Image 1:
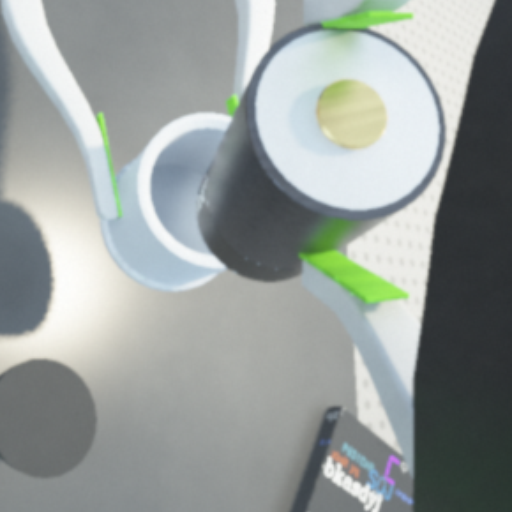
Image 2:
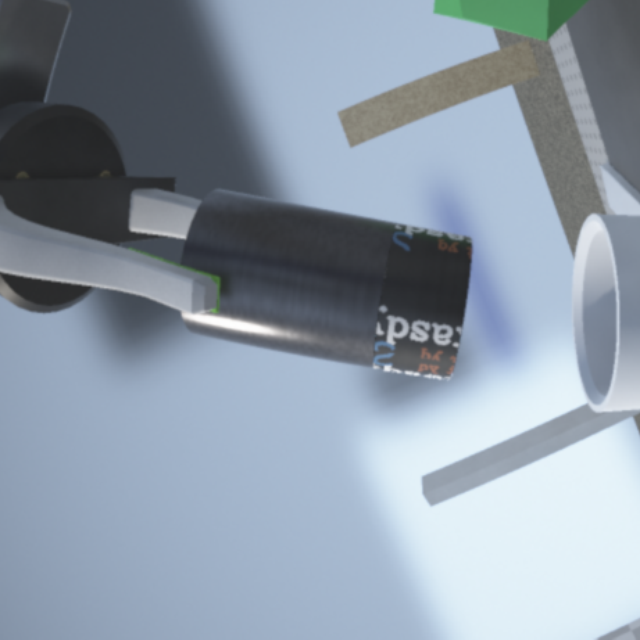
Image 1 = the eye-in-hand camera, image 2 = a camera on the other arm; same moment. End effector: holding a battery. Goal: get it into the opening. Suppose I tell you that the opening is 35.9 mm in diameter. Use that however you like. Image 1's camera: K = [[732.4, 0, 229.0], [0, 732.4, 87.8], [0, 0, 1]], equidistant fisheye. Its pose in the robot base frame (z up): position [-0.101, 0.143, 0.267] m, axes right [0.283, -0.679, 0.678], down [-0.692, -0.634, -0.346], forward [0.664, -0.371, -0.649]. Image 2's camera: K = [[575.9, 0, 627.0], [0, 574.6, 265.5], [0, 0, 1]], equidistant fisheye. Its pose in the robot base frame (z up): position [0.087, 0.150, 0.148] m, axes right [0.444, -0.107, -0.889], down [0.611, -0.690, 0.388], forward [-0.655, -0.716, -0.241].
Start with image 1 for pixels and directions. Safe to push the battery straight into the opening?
No. Swing the battery's rear end 11° right, pivoting on its tip. Move the battery 3 mm left and 12 mm toward the top of the picture. Then guide it straight in.

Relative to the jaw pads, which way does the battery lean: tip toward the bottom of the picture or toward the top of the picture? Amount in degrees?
Down, 24°
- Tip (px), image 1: (267, 211)
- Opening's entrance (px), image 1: (215, 188)
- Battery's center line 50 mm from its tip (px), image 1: (330, 139)
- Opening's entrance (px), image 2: (591, 313)
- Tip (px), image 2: (459, 308)
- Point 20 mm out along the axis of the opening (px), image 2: (498, 314)
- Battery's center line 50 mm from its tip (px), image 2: (248, 270)
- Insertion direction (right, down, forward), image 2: [0.96, 0.00, 0.29]
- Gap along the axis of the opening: 28 mm
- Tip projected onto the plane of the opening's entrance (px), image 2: (579, 306)
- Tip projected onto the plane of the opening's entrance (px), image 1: (225, 233)

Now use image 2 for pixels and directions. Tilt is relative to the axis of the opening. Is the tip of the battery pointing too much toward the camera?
No

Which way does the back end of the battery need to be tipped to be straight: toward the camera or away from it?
The back end needs to be tipped away from the camera.

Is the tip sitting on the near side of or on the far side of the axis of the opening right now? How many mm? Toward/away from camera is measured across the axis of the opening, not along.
Far side, 12 mm

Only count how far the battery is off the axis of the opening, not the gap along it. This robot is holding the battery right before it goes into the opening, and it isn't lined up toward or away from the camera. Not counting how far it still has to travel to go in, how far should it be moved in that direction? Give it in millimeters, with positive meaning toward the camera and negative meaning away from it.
+12 mm
